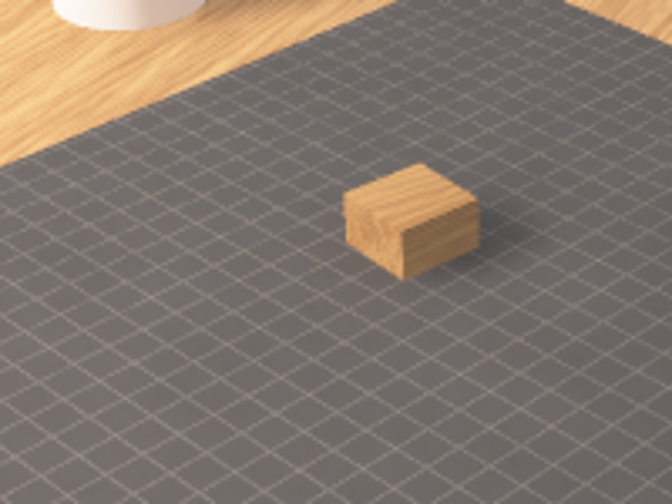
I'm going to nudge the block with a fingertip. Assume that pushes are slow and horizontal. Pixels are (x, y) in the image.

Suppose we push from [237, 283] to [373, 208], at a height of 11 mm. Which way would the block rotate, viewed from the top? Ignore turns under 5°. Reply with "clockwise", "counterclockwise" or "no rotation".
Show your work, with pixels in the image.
In the image, it goes mostly right.
The center of mass is at [412, 220]. Projected to the push's height, it's at [411, 212].
The push's line passes above the center of mass.
Pushing right, above the center of mass, turns it clockwise.
Answer: clockwise
